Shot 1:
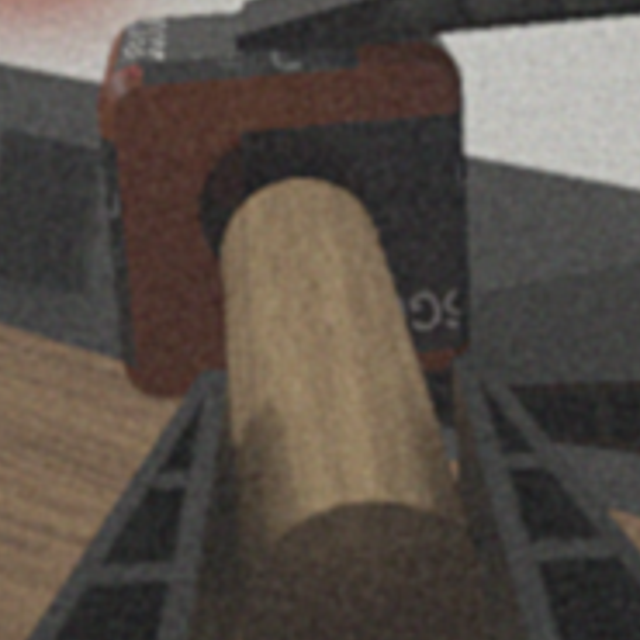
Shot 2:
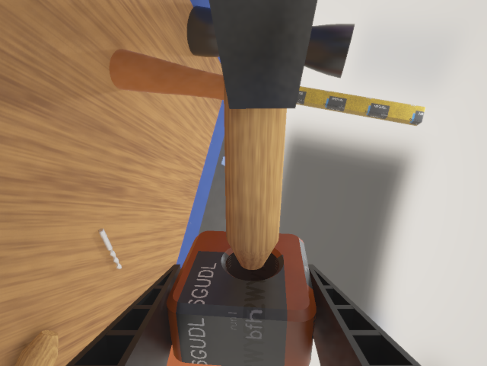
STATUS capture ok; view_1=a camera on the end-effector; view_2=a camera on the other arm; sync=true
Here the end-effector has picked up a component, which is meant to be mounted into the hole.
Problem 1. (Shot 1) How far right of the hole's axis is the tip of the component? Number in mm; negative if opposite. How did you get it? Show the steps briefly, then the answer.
Tip at (293, 214), hole at (276, 214)
Gap along the axis ≈ 0.5 mm
Pushed straight in, it lands at (293, 213)
Its miss has a component of 16.7 px right
Scale that way ≈ 7.34 px/mm
Offset = 16.7 / 7.34 = 2.3 mm
Final answer: 2.3
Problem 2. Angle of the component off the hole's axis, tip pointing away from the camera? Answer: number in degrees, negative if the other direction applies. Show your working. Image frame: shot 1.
If it were straight, the component would be seen about 25° from end-on
It's seen about 24° from end-on
Its back end leans 25 - 24 = 1° toward the camera, so its tip points away from the camera
Final answer: 1
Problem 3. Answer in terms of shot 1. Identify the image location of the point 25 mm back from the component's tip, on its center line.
(309, 301)
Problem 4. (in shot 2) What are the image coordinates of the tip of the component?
(251, 262)
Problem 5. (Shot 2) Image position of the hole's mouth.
(252, 259)
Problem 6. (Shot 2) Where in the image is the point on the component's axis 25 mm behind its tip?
(253, 204)
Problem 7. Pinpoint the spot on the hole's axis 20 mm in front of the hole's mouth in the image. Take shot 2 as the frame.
(252, 214)
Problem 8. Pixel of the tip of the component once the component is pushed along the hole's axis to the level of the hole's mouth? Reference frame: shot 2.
(251, 263)
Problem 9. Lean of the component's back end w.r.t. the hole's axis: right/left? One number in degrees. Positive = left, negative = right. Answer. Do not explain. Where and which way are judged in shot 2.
-1
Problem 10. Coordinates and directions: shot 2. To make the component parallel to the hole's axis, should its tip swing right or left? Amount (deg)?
right, 1°
